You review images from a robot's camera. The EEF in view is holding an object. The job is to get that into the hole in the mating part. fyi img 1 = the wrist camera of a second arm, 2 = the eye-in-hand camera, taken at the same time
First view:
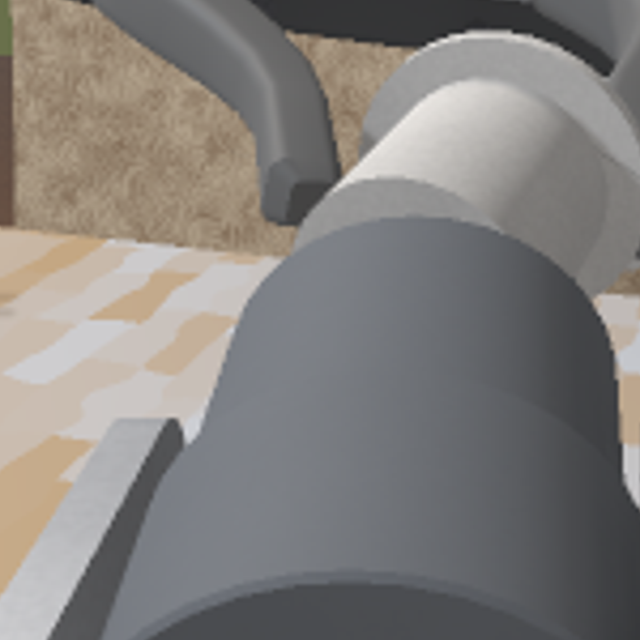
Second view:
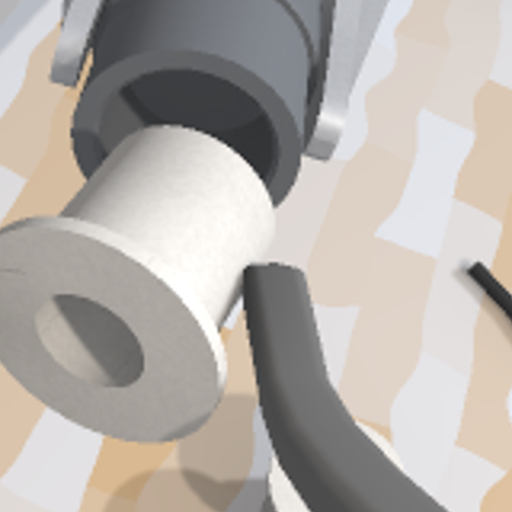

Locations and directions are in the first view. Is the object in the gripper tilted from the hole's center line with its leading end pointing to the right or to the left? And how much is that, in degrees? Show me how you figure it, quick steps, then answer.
Leading end at (411, 298)
20 mm back along its center line: (484, 202)
If it were straight, that would be at (428, 189)
The difference has a component of 57.3 px to the right
At about 9.93 px/mm, that's 57.3 / 9.93 = 5.8 mm
Its tail end leans asin(5.8 / 20) = 17° that way, so its leading end points to the left
=> 17° left

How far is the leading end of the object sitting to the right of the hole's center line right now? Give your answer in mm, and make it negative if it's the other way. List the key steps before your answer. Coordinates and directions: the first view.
Leading end at (411, 298), hole at (423, 384)
Gap along the axis ≈ 11.8 mm
Pushed straight in, it lands at (398, 378)
Its miss has a component of 26.0 px to the left
Scale that way ≈ 12.33 px/mm
Offset = 26.0 / 12.33 = 2.1 mm
=> -2.1
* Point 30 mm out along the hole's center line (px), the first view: (447, 204)
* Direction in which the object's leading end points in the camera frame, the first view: [-0.28, 0.38, -0.88]
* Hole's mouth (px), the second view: (184, 148)
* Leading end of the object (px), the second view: (189, 204)
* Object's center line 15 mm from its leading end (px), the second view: (136, 276)
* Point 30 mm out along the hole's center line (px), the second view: (149, 303)
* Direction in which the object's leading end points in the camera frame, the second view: [0.45, -0.66, 0.60]
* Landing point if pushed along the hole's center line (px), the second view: (200, 148)

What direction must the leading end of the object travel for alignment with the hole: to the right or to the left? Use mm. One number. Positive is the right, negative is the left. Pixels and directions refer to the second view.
-2.1

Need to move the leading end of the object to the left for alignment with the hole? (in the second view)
Yes
